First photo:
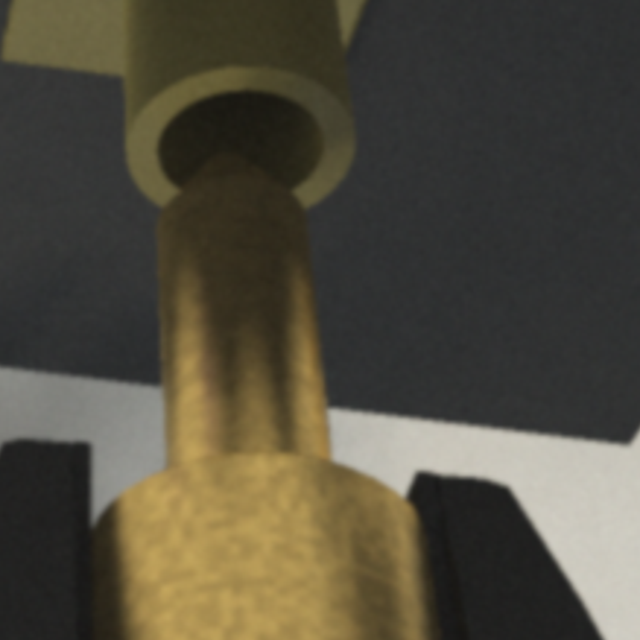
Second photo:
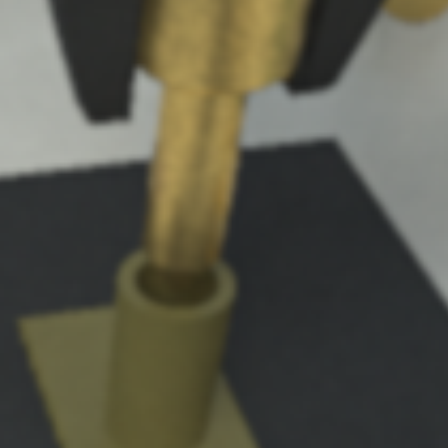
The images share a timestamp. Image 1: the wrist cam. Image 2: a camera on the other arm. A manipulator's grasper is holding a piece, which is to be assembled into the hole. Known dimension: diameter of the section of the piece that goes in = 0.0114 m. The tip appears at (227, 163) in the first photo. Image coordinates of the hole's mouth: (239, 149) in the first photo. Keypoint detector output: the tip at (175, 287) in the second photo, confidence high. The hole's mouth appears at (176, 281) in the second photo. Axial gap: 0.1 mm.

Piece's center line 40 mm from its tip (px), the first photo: (258, 598)
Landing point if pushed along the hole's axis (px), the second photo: (175, 288)
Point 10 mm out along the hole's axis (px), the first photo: (247, 243)
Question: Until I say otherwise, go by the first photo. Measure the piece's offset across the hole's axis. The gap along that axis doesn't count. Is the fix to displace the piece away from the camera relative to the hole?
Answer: No
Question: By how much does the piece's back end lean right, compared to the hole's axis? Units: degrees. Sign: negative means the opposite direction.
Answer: 0.0
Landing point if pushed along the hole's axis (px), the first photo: (227, 162)
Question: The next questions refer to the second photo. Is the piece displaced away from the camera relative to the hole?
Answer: No
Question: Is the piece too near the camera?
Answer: Yes
